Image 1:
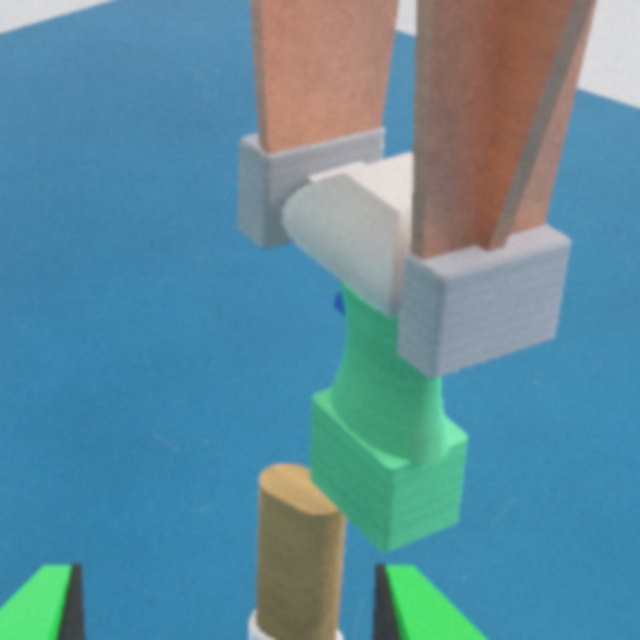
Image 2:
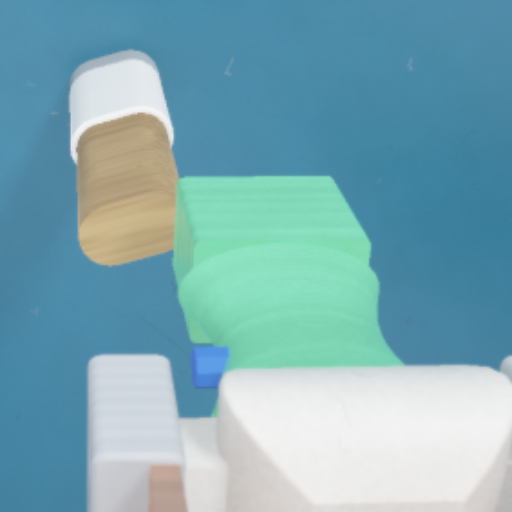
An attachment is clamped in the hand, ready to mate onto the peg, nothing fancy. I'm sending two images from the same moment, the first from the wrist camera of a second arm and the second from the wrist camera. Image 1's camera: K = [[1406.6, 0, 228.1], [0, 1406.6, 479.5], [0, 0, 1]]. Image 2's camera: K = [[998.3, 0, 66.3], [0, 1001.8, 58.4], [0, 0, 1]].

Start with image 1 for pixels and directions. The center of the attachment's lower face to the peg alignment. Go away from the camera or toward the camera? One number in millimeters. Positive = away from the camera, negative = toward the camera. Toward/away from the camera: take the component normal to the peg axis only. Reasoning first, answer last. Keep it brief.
Image 1: leading end at (382, 500), peg at (302, 488)
Image 2: leading end at (251, 223), peg at (133, 230)
Let g be the gap along the axis, d the offset away from image 1's camera, and s the offset to the right in image 1
s ≈ 14.4 mm
In image 1 it looks -1.4 mm out along the axis: 0.8 g + 0.6 d - 0.02 s = -1.4
In image 2 it looks 1.2 mm out along the axis: 0.47 g - 0.62 d - 0.63 s = 1.2
Solving: g = 7.0 mm, d = -11.2 mm
Answer: 11.2
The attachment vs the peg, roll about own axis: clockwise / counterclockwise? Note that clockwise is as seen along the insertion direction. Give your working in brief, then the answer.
Across its leading end, its midline runs from (343, 515) to (419, 484)
Matched to the peg, that would run from (353, 522) to (410, 478)
So it's rolled about 17° clockwise
Answer: clockwise
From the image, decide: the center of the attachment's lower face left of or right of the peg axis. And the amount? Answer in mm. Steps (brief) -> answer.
Leading end at (382, 500), peg at (302, 488)
Gap along the axis ≈ 7.0 mm
Pushed straight on, it lands at (379, 531)
Its miss has a component of 79.1 px right
Scale that way ≈ 5.51 px/mm
Offset = 79.1 / 5.51 = 14.4 mm
Answer: right, 14.4 mm
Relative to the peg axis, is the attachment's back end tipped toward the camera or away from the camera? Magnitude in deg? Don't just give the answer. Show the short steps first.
Leading end at (382, 500)
50 mm back along its center line: (400, 250)
If it were straight, that would be at (406, 243)
The difference has a component of 7.1 px toward the camera
At about 3.01 px/mm, that's 7.1 / 3.01 = 2.4 mm
Its back end leans asin(2.4 / 50) = 3° that way, so its leading end points away from the camera
Answer: toward, 3°
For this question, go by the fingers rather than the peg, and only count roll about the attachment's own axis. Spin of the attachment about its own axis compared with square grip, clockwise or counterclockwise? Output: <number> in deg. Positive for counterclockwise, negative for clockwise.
0
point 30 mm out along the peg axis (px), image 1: (310, 350)
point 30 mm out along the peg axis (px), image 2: (148, 338)
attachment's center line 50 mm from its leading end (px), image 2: (346, 462)
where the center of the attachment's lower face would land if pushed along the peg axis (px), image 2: (243, 202)
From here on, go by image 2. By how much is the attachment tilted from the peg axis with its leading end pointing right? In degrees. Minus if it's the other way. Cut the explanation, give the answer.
-1
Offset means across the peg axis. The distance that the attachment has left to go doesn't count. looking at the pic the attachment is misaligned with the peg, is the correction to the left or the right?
to the left
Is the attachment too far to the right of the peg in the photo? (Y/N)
Y
